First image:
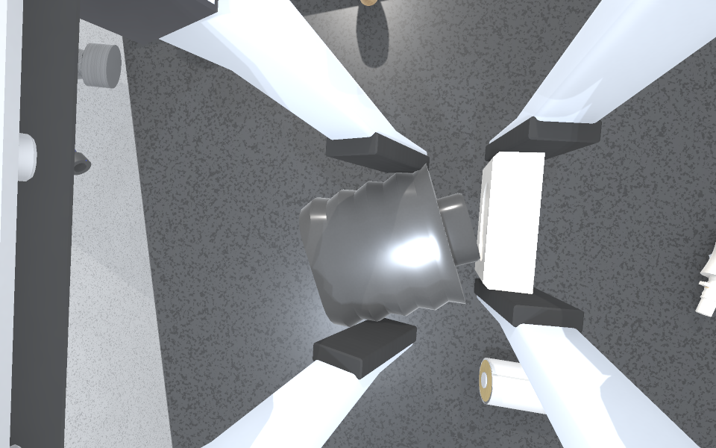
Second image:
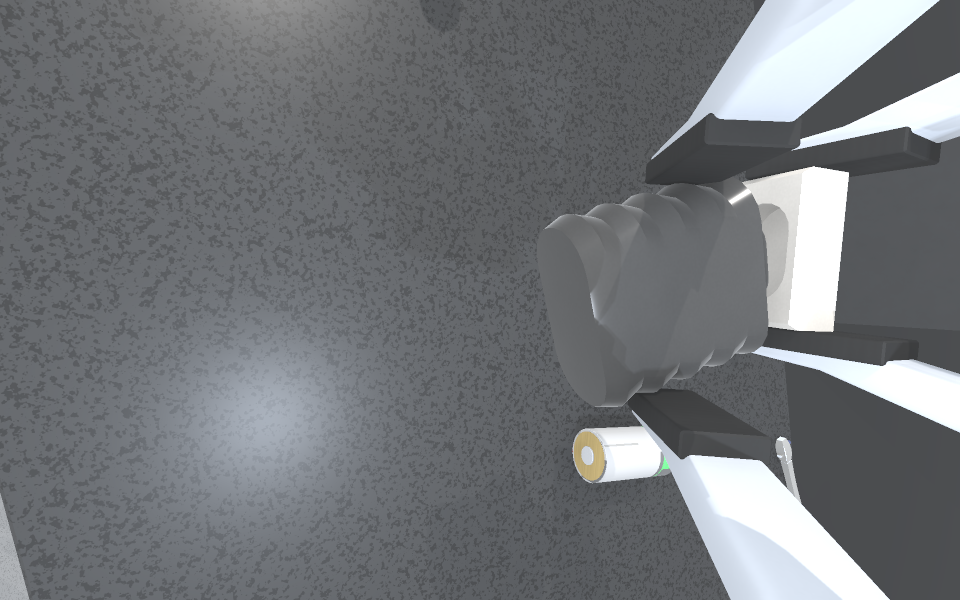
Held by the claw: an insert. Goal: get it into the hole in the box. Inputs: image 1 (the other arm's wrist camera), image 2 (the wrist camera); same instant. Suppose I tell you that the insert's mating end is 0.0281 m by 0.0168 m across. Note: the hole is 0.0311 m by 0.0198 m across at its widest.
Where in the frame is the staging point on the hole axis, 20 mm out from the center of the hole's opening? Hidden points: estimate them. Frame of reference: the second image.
(707, 247)
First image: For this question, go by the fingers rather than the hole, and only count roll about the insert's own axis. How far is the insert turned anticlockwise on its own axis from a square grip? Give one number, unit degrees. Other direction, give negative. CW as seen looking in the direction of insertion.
-7
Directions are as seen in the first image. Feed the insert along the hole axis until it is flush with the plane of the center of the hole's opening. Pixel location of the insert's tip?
(483, 227)
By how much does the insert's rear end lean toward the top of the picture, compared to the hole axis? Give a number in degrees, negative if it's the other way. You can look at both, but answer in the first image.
-20
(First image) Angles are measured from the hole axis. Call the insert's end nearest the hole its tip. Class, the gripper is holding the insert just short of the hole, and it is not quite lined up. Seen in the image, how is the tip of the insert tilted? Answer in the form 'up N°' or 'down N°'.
up 20°
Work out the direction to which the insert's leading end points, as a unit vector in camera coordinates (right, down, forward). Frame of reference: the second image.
[0.93, -0.29, 0.24]
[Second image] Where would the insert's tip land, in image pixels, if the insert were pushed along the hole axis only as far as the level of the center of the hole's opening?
(756, 259)
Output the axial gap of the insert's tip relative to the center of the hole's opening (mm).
4.6 mm
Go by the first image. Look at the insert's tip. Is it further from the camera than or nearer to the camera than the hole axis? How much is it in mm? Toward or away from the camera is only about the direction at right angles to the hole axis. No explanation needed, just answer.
Further, 0.4 mm
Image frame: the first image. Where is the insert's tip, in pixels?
(470, 226)
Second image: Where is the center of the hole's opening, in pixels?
(758, 252)
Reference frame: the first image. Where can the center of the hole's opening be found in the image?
(483, 221)
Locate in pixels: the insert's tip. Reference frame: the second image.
(745, 258)
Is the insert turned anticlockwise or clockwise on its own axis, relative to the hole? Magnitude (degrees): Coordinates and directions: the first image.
Clockwise, 7°
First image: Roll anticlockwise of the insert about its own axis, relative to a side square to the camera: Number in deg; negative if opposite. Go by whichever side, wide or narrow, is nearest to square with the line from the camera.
-10
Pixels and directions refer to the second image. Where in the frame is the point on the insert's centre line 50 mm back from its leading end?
(611, 304)
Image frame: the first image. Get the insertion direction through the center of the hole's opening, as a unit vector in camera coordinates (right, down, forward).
[0.97, 0.07, -0.24]
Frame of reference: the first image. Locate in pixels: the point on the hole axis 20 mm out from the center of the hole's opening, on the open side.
(431, 217)
